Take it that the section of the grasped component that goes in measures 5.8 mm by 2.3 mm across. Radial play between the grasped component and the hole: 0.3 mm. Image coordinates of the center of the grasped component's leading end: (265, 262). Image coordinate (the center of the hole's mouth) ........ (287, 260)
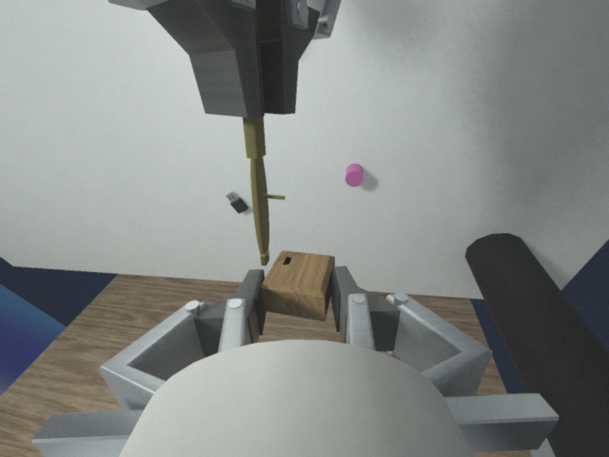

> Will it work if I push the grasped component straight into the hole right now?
Not yet. Tilt the grasped component's back end 4 degrees left, pivoting on its leading end. Twist it 3 degrees clockwise, as seen from its back end. Shift the grasped component 10 mm right. Then guide it straight in.
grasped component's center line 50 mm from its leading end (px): (256, 150)
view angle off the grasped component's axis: 52 degrees
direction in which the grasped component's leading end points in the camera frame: [-0.01, 0.87, 0.50]
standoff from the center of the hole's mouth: 1 mm
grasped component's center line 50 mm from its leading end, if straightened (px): (245, 150)
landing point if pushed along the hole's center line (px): (265, 264)
